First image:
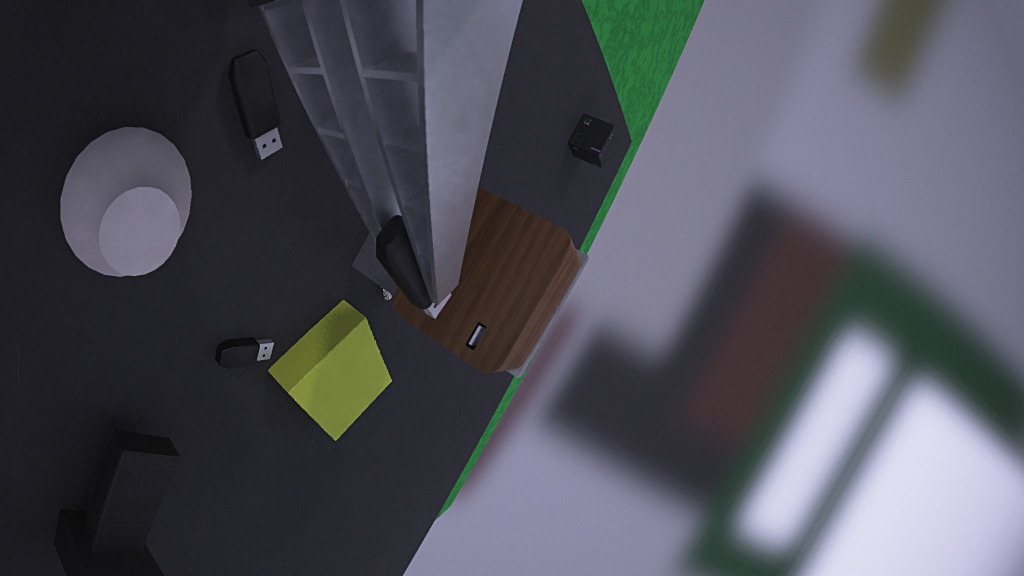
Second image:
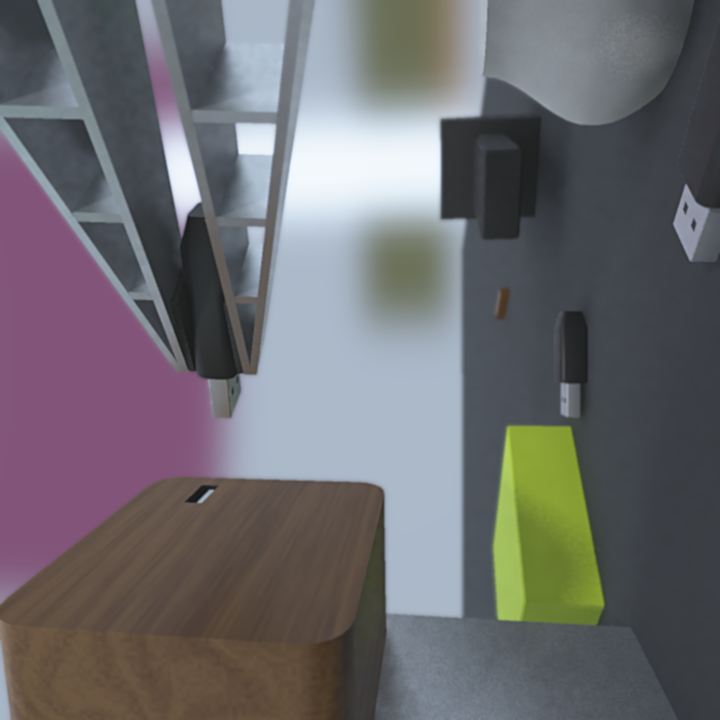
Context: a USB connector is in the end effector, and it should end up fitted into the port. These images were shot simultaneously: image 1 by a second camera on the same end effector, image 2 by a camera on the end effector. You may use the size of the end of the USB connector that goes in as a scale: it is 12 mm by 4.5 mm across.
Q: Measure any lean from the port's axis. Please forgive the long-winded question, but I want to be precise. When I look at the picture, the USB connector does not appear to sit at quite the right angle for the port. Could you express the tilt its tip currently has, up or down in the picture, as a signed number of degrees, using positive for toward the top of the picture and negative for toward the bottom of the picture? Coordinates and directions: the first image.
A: -21°
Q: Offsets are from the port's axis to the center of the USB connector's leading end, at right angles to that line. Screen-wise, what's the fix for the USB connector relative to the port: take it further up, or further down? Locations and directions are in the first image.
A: Take it further down on the screen.
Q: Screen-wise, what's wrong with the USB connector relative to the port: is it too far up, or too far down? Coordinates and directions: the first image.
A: It's too far up on the screen.
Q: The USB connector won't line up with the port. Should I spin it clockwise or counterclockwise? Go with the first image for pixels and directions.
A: Spin it 5° clockwise.
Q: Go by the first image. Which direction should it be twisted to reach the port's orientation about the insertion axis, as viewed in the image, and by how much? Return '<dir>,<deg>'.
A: clockwise,5
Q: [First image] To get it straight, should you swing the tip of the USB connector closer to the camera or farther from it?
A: closer
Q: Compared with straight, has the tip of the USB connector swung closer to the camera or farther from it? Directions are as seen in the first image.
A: farther
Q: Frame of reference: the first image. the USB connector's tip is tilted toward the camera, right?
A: no
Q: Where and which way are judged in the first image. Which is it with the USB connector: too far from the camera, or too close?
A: Too far from the camera, 8.0 mm.
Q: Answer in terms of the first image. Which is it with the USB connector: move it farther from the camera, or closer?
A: Move it closer to the camera, 8.0 mm.
